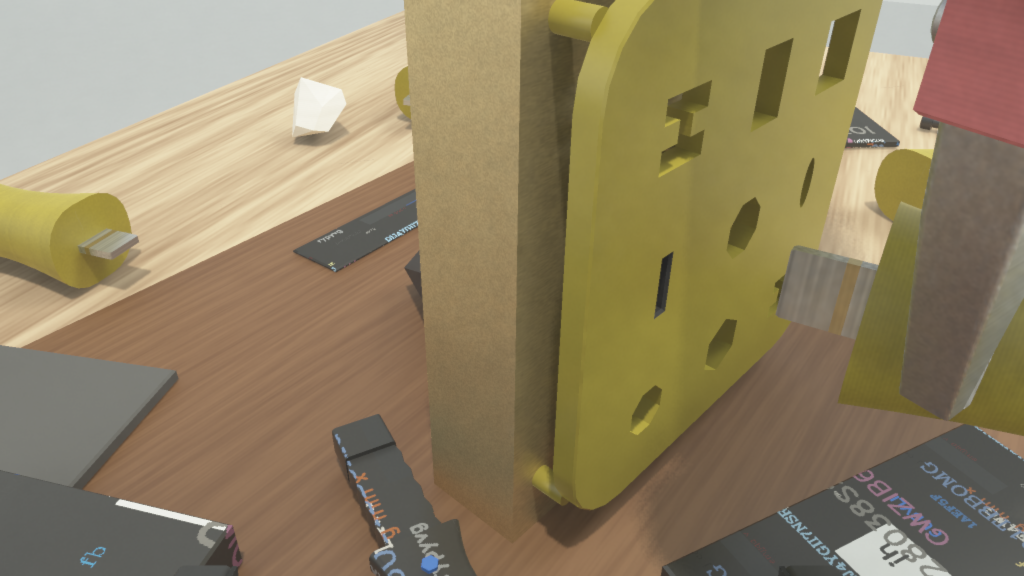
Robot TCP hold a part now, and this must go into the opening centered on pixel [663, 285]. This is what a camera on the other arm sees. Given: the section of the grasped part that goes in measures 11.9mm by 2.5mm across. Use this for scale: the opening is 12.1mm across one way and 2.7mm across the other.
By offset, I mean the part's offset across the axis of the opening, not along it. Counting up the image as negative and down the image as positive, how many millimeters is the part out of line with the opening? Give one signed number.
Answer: -9 mm

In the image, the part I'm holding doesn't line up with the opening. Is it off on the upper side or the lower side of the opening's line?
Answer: upper

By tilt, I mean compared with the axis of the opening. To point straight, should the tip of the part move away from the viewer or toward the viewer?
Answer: away

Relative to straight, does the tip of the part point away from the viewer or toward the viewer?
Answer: toward

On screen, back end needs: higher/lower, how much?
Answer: Lower, 7.1°

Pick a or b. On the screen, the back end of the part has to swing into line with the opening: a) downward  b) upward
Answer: a

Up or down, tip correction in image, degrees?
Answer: Up 7.1°

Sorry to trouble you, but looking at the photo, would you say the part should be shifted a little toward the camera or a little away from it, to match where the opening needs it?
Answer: away
